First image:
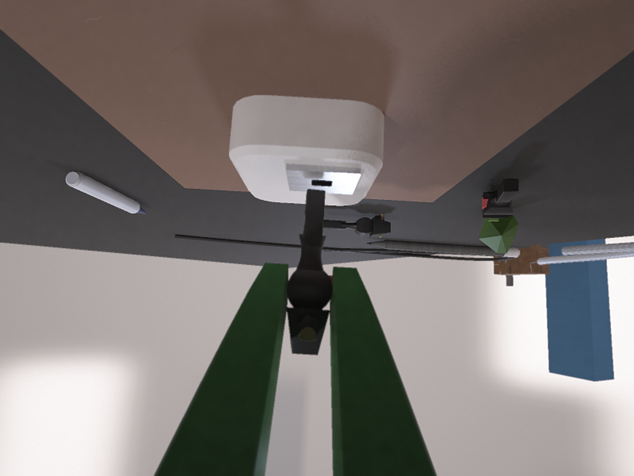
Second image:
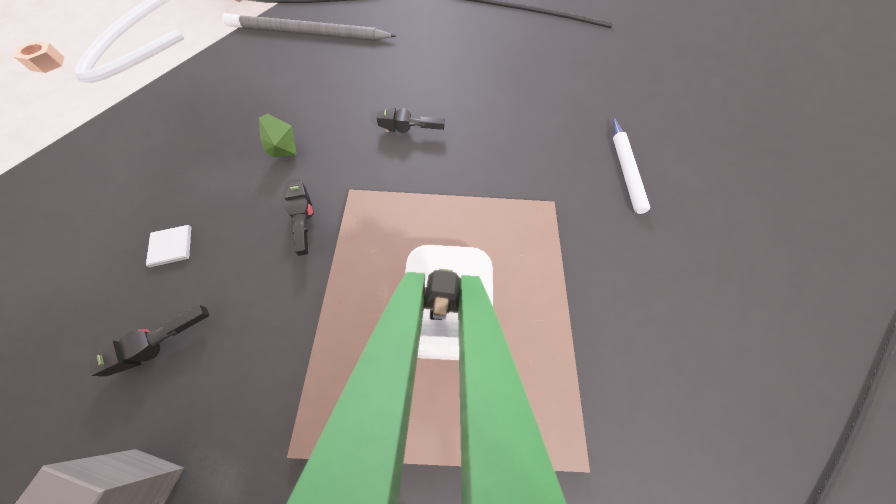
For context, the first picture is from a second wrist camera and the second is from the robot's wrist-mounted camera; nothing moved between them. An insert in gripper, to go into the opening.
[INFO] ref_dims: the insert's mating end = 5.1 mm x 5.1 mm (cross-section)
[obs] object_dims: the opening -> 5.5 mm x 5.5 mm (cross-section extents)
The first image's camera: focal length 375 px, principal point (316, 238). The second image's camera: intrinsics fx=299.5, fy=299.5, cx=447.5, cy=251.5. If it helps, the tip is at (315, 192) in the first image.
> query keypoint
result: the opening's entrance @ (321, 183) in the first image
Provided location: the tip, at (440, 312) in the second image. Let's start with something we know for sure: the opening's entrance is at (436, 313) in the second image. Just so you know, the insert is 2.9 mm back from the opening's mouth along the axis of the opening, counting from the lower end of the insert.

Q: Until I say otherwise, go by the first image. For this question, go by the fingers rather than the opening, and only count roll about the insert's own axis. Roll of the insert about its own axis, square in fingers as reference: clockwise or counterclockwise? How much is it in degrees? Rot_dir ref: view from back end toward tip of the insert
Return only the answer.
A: Clockwise, 4 deg
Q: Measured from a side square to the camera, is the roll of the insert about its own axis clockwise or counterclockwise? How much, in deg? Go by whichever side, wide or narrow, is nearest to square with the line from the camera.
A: Clockwise, 4 deg
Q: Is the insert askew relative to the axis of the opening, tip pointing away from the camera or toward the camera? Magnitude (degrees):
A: Away, 2 deg
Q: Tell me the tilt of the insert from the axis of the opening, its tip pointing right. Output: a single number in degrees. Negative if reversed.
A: 1
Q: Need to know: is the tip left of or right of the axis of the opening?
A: Left
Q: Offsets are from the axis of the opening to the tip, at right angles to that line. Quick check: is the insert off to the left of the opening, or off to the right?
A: It's off to the left.
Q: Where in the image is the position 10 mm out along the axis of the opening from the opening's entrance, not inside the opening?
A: (320, 218)
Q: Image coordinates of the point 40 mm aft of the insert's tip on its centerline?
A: (305, 340)
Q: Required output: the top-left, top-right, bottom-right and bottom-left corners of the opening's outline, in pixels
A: (312, 179), (332, 180), (331, 186), (312, 185)
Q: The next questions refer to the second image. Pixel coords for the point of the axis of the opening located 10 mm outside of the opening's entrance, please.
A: (436, 306)
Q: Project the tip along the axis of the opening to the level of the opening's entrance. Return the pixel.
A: (440, 314)
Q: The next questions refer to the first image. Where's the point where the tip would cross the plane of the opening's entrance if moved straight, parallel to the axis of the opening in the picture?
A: (316, 182)
